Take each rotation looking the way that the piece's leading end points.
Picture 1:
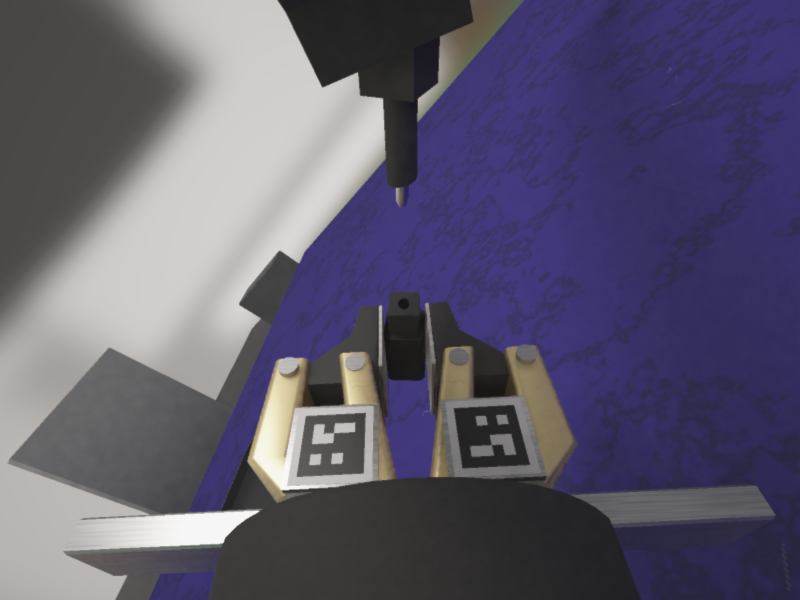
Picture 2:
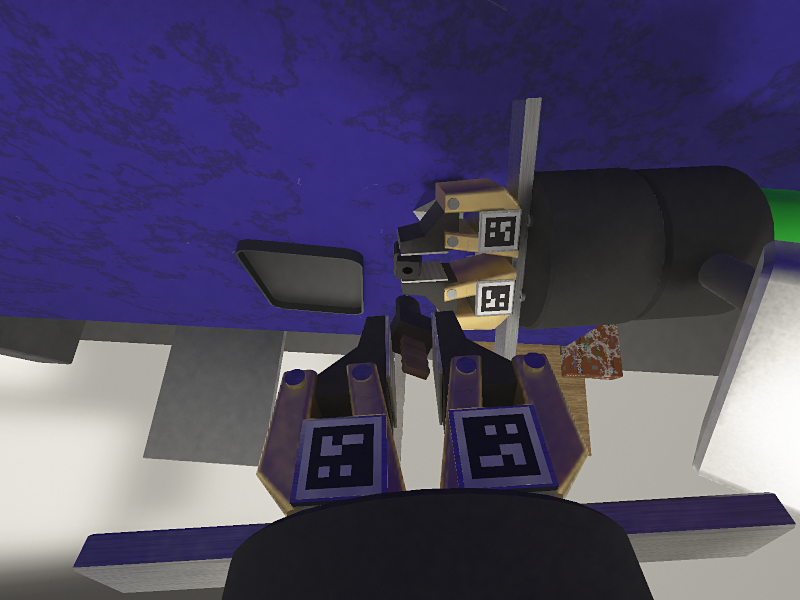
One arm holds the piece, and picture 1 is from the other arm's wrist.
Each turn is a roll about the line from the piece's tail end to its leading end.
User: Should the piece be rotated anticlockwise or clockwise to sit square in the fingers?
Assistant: Anticlockwise

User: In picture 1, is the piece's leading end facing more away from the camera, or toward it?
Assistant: Away
